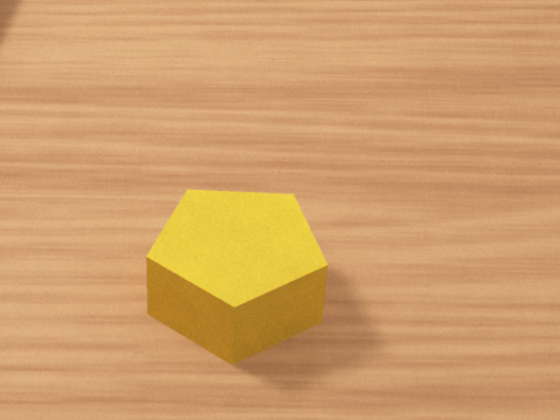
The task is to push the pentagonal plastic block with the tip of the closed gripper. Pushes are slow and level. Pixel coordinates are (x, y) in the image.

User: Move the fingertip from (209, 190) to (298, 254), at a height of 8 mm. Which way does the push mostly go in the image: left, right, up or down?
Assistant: right

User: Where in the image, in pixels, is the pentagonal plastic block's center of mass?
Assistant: (236, 270)

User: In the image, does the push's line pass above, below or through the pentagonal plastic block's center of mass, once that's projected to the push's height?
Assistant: Above it

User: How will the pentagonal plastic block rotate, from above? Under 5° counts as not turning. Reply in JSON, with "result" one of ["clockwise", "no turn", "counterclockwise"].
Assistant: {"result": "clockwise"}
